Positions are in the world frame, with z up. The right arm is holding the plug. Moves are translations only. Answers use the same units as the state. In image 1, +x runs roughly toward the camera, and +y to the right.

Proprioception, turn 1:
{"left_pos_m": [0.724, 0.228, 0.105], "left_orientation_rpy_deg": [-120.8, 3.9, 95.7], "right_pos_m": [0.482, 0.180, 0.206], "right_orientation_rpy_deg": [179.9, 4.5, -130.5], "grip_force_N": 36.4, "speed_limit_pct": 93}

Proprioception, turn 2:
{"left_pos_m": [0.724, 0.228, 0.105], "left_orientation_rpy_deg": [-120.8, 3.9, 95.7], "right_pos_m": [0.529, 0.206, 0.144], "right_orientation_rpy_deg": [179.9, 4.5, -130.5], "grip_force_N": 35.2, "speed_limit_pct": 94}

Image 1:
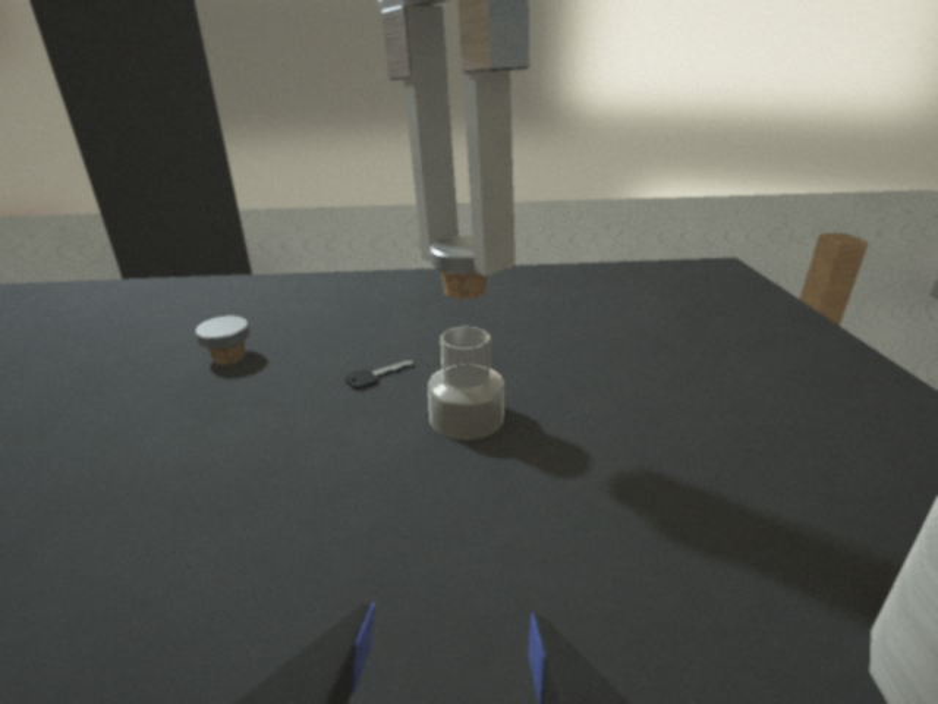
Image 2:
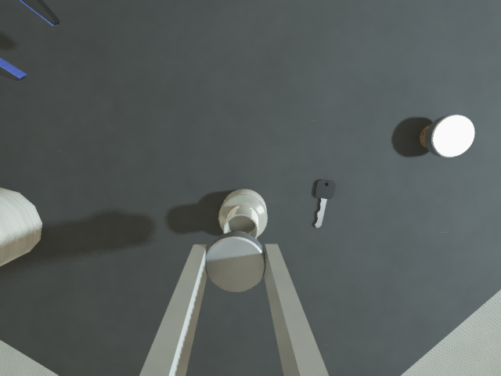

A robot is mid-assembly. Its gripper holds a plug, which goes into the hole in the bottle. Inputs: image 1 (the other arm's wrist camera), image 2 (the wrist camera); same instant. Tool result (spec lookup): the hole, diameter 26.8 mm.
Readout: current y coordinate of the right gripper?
0.206 m
